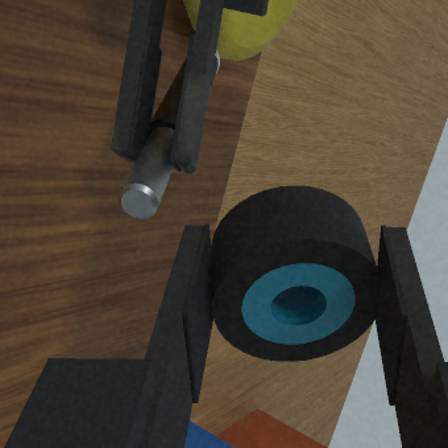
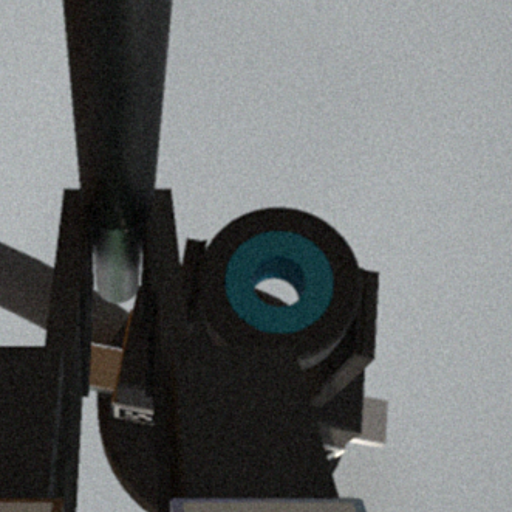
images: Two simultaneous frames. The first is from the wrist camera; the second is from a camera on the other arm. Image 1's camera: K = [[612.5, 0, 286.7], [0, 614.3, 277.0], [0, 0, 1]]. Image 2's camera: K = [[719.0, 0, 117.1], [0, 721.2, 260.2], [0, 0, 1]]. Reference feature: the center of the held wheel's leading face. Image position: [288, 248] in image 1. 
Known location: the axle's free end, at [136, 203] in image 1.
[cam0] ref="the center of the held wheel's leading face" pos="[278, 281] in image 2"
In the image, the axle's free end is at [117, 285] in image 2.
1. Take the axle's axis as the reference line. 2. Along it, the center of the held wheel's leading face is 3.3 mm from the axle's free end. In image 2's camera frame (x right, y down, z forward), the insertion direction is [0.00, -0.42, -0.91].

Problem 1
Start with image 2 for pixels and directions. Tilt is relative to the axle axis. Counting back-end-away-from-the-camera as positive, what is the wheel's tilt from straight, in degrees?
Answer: 9 degrees
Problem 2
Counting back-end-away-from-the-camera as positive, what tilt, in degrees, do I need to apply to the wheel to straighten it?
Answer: -9 degrees
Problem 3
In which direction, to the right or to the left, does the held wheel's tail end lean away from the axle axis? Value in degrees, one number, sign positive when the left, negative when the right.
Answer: -7
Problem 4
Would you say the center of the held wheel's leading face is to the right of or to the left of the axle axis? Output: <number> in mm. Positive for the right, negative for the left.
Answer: 31.5
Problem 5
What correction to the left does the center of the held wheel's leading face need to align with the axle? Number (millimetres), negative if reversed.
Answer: 31.5
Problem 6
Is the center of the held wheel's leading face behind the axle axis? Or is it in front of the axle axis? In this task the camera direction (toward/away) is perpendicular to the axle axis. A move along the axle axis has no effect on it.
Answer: behind
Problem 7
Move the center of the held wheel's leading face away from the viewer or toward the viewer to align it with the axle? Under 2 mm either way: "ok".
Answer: toward
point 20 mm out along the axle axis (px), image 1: [113, 253]
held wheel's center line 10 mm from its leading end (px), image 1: [294, 279]
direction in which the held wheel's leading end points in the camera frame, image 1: [-0.11, -0.68, 0.73]
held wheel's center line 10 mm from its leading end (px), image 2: [275, 293]
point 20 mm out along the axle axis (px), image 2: [117, 319]
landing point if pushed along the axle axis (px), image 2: [281, 274]
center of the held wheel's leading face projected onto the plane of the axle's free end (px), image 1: [288, 240]
